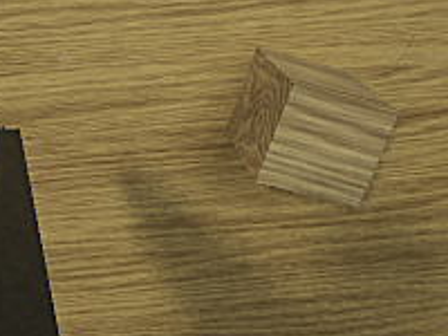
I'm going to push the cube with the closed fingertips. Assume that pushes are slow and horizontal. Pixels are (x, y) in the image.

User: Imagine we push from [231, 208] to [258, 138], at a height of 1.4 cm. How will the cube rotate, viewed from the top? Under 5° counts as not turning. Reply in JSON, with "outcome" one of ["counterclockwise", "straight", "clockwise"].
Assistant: {"outcome": "clockwise"}
